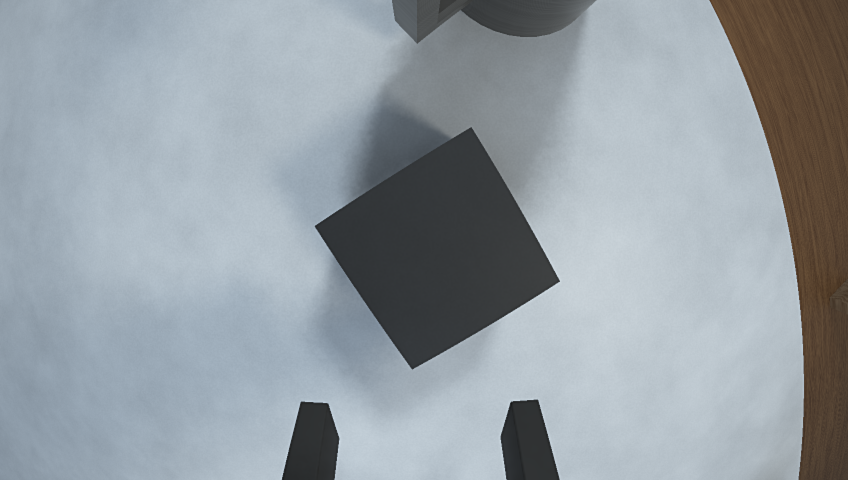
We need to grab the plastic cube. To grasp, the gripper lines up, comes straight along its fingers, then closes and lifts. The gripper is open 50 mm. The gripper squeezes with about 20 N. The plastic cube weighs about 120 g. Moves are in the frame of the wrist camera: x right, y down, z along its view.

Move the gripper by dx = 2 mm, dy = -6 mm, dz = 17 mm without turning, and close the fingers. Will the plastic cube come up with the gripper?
No

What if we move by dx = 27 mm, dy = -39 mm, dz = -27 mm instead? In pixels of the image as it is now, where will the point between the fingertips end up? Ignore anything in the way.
(546, 307)

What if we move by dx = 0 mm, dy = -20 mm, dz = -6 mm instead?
(419, 367)

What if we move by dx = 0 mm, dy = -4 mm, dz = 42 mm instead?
(420, 368)

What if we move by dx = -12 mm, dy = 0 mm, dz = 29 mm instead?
(386, 390)

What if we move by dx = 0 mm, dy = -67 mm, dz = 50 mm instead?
(420, 204)

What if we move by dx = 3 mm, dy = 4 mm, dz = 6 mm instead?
(429, 427)

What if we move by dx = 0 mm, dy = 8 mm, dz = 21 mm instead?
(420, 418)
